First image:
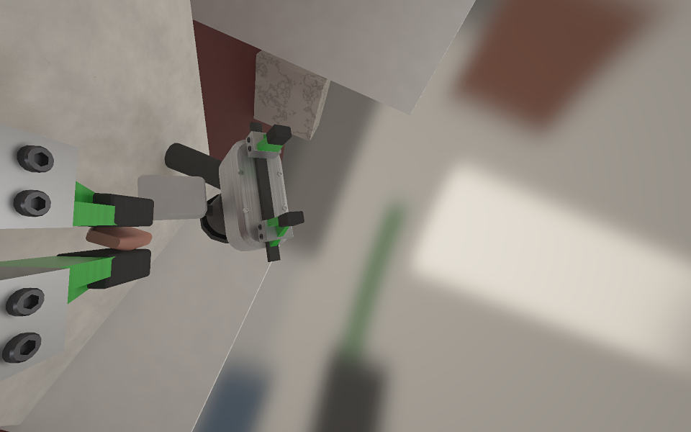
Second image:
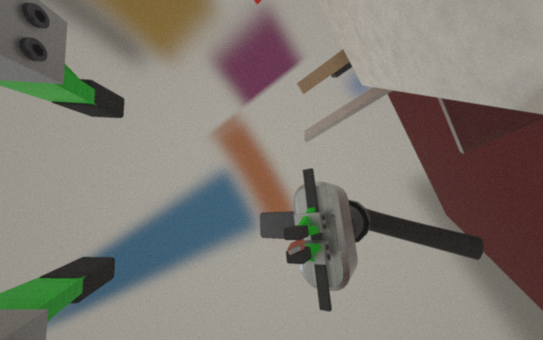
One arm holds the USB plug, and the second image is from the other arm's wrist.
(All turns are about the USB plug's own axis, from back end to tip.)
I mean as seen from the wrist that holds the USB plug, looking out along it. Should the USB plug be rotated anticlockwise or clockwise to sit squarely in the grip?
Anticlockwise

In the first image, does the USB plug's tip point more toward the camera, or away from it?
Away
